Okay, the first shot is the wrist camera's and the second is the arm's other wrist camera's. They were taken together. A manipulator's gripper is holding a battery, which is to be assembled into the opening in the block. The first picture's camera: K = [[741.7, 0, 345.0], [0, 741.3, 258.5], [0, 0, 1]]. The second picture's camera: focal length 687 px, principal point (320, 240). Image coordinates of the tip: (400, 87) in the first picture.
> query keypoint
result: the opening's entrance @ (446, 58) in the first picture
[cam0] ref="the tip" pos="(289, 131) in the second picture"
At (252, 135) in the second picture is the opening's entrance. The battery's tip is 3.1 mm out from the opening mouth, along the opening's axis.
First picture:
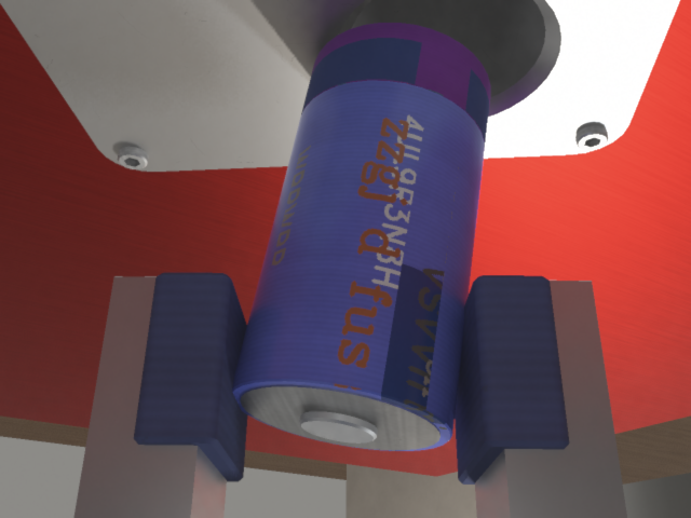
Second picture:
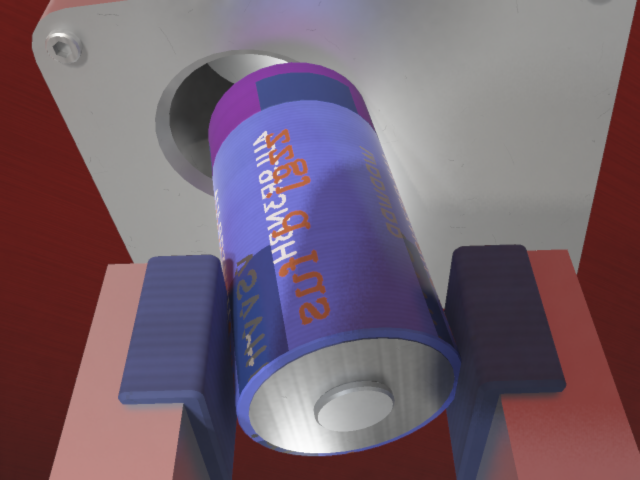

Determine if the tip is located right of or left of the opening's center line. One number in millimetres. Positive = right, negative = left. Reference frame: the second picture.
6
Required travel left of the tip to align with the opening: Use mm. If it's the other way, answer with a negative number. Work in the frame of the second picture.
6
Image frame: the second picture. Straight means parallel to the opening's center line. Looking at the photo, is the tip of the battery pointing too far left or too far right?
It's pointing too far left.
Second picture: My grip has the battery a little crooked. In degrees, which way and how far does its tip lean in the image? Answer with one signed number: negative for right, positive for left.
9°
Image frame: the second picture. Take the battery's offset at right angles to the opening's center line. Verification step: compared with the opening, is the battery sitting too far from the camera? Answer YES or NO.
NO
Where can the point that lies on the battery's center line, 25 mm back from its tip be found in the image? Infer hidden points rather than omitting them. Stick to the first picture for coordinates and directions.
(373, 235)
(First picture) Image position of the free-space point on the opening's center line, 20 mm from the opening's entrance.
(453, 174)
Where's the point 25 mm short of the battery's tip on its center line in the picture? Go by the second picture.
(315, 242)
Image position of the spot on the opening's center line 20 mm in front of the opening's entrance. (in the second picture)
(244, 218)
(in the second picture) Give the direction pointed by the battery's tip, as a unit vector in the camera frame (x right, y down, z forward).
[-0.17, -0.71, 0.68]
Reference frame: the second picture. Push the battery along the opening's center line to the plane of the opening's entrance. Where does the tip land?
(289, 120)
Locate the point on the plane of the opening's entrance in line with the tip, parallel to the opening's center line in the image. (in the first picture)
(400, 70)
